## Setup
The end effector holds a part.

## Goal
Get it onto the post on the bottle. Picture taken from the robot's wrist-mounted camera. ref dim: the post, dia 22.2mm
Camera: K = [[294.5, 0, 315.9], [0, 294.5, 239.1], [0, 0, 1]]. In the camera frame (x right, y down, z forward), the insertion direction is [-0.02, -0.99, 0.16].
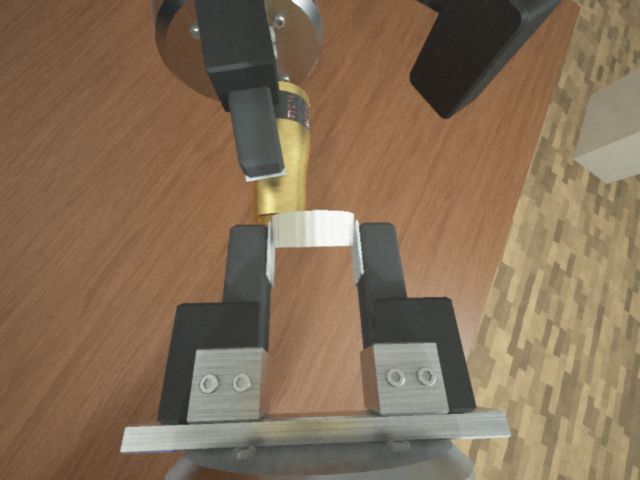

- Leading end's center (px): (312, 215)
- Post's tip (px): (279, 220)
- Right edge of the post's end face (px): (305, 220)
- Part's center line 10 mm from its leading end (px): (313, 243)
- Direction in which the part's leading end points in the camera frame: [-0.03, -1.00, 0.03]
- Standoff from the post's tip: 2.4 mm
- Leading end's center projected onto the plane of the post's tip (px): (312, 209)
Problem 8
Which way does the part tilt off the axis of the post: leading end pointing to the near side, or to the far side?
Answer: Near side
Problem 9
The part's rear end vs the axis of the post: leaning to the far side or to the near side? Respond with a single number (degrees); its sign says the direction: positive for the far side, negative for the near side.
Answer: 7
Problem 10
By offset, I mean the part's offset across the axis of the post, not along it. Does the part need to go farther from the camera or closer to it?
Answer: Farther from the camera, by 17.6 mm.
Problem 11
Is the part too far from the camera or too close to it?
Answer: Too close to the camera, by 17.6 mm.
